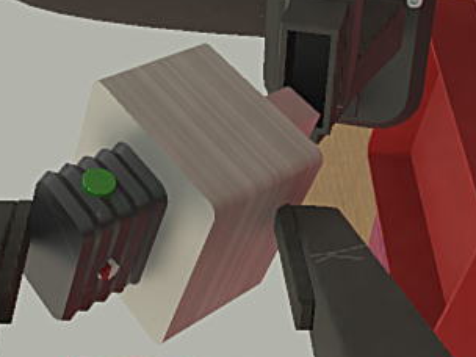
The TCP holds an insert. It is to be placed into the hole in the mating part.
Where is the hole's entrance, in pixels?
(305, 80)
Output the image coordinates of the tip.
(287, 138)
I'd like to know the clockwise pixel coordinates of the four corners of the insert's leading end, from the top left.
(290, 87), (320, 114), (285, 186), (258, 159)
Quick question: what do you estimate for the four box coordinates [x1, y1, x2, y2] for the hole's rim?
[280, 29, 331, 128]
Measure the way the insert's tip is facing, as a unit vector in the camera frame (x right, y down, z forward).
[0.78, -0.24, 0.58]
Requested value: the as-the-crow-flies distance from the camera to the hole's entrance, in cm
17.2 cm
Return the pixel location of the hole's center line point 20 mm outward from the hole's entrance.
(289, 126)
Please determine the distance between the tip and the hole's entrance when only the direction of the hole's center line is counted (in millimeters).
21 mm
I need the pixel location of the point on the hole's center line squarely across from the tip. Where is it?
(288, 129)
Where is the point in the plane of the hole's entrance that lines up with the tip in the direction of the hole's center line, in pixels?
(304, 88)
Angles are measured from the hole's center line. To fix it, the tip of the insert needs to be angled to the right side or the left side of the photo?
It needs to be angled to the left side.
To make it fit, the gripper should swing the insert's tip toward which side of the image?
Left
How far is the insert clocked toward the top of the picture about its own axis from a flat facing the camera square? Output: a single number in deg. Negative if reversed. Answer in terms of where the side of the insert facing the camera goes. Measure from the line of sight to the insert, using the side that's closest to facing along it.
28
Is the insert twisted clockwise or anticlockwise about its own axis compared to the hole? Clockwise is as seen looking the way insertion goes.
clockwise
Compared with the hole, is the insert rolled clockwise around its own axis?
yes
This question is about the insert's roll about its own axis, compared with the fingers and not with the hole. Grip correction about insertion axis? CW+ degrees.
-20°
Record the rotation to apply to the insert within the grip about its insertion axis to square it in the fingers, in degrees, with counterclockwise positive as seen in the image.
+20°
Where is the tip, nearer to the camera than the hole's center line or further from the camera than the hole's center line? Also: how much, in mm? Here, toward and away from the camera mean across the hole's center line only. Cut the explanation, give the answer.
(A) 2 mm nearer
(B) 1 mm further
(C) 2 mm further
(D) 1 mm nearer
C
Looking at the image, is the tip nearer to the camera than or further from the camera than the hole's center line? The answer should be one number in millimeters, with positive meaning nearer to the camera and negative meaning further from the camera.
-2
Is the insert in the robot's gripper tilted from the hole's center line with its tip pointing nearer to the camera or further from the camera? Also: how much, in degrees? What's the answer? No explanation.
nearer, 8°
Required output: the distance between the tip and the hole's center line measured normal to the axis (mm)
2 mm
